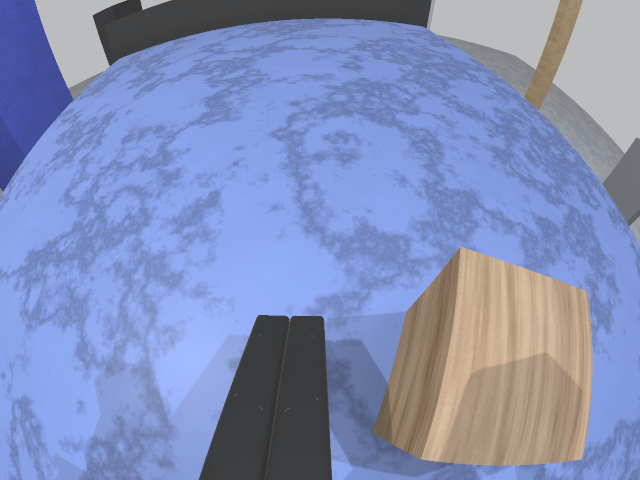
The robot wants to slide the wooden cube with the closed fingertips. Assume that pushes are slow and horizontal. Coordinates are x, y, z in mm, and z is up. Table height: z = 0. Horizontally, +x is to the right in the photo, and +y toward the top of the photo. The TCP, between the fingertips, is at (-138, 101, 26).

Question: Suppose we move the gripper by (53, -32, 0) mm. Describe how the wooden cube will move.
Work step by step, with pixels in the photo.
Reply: The push goes from (290, 330) to (435, 406).
In the photo, it goes mostly right.
The center of mass is at (483, 376). Projected to the push's height, it's at (477, 377).
The push's line passes below the center of mass.
Pushing right, below the center of mass, turns it counterclockwise.
Answer: It slides, and turns counterclockwise by about 35° (seen from above).
